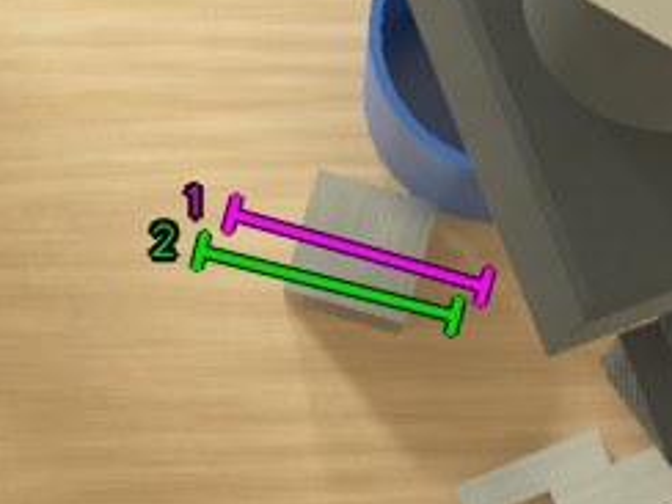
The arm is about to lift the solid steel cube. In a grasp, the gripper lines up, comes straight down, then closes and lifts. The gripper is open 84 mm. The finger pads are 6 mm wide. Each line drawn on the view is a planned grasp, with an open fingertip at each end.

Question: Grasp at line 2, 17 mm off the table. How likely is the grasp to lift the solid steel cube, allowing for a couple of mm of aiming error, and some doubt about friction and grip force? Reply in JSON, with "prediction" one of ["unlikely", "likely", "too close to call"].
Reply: {"prediction": "likely"}
